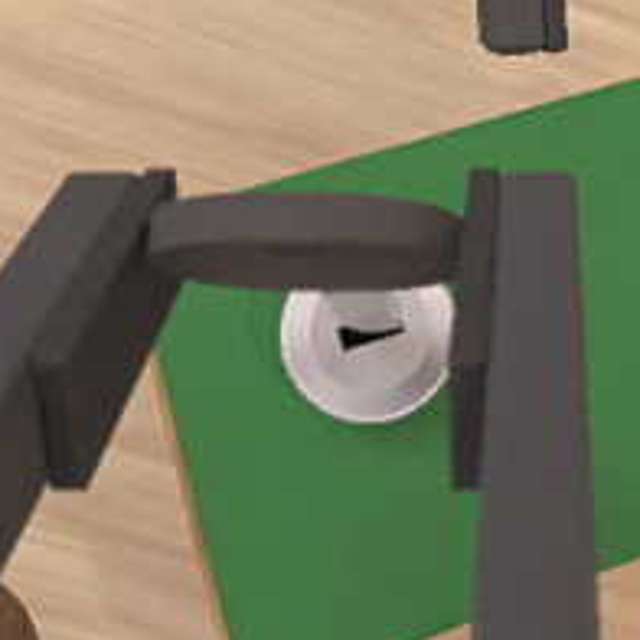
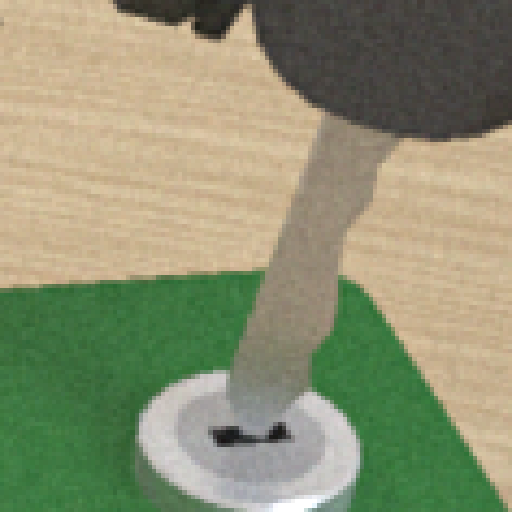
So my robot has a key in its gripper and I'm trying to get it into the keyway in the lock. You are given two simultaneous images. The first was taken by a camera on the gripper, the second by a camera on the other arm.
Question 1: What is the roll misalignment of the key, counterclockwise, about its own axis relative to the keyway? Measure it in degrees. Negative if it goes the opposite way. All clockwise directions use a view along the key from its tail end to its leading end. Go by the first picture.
-19
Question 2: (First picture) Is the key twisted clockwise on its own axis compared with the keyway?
Yes
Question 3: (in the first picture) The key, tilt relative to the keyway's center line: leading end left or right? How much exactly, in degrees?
Right, 10°
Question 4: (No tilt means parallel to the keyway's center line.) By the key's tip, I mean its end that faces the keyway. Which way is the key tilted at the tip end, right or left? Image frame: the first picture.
Right
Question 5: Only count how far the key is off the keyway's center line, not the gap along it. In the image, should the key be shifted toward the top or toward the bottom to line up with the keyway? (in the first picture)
Toward the bottom
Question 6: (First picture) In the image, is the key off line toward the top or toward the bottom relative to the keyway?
Toward the top
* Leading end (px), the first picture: (372, 320)
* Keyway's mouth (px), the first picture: (370, 330)
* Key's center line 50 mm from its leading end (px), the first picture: (288, 217)
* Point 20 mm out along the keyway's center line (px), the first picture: (384, 300)
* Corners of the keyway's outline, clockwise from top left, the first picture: (336, 328), (398, 308), (405, 332), (343, 352)
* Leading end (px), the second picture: (252, 426)
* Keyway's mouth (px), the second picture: (250, 435)
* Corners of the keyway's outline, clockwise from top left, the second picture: (207, 429), (284, 421), (294, 441), (216, 448)
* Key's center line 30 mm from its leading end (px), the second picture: (379, 97)
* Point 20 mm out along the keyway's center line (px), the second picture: (285, 219)
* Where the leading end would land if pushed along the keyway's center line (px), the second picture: (250, 441)
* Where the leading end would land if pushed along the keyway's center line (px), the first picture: (371, 322)
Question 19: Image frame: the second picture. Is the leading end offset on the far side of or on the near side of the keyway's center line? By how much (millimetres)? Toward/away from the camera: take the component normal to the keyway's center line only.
Near side, 0.8 mm
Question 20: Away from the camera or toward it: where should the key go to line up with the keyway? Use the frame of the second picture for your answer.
Away from it
